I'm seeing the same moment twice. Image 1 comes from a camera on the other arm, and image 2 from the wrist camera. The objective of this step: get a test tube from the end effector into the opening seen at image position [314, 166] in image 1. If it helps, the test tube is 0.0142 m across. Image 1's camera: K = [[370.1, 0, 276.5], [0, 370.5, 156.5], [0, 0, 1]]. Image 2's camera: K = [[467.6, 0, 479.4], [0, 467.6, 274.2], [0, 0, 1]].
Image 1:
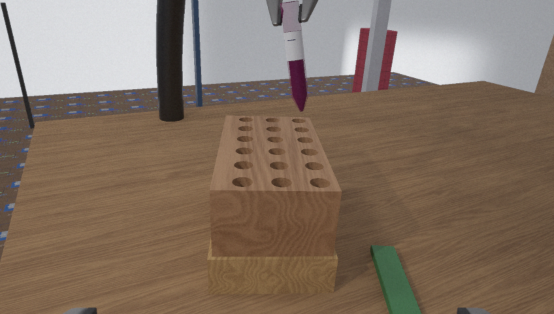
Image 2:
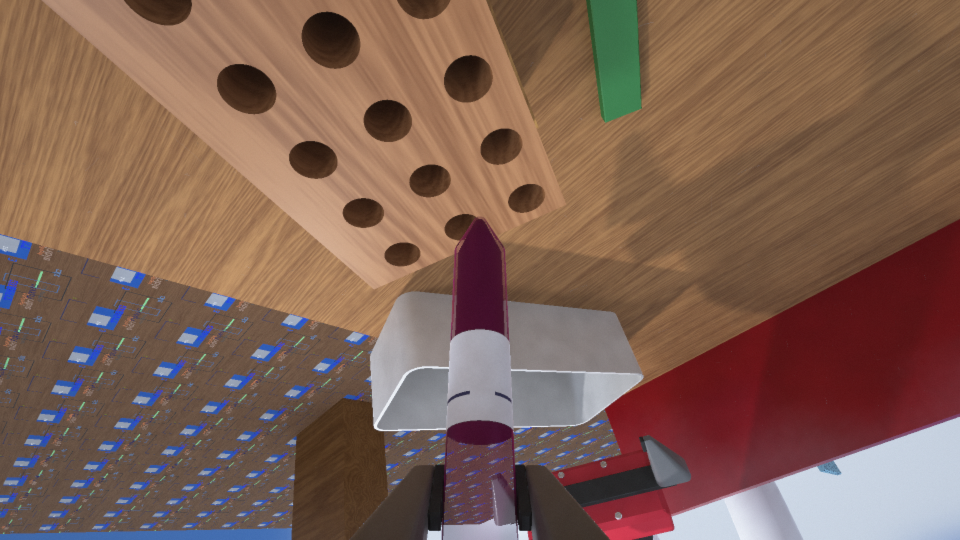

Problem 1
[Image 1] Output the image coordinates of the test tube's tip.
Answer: [301, 111]
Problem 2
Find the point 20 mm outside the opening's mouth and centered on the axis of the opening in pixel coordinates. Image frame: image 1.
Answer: [316, 144]
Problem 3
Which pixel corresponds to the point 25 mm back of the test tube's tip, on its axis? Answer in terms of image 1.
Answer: [298, 81]
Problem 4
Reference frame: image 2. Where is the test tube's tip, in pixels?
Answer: [479, 220]
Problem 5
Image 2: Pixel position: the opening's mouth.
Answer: [501, 147]
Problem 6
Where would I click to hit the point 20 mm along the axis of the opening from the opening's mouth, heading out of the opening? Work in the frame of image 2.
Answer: [514, 182]
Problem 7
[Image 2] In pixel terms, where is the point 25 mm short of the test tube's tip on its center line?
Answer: [479, 287]
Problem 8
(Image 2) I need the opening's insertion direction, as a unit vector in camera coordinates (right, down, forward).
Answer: [-0.19, -0.77, 0.61]
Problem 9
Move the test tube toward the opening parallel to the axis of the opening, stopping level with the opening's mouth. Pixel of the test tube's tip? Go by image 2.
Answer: [456, 134]
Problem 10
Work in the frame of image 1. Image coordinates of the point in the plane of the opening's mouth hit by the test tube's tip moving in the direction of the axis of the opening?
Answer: [298, 159]
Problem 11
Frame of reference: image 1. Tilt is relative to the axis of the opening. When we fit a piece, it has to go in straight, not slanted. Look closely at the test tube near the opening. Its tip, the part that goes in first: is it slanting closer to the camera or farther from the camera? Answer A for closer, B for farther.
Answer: A
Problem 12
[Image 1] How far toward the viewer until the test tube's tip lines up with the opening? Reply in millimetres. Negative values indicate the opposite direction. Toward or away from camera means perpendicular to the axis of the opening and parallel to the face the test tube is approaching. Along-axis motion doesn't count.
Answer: +11.7
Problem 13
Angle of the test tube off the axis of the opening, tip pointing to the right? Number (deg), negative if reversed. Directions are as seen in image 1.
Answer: +10.5
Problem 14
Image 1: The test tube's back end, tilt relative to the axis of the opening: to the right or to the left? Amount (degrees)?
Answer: 10.5 degrees left
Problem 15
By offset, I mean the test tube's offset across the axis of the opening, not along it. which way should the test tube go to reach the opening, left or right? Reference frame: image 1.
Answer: right
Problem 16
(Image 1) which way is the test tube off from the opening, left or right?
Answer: left
